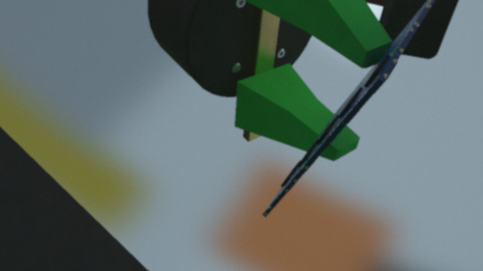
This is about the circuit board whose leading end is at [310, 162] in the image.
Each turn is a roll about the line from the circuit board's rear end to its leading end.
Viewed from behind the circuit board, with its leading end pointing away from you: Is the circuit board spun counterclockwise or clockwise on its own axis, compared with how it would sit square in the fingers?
Counterclockwise

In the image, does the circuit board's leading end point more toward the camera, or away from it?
Toward

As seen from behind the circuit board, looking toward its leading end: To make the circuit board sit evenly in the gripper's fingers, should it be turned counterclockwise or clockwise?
Clockwise

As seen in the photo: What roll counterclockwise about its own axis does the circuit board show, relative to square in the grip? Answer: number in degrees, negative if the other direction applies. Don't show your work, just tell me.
-19
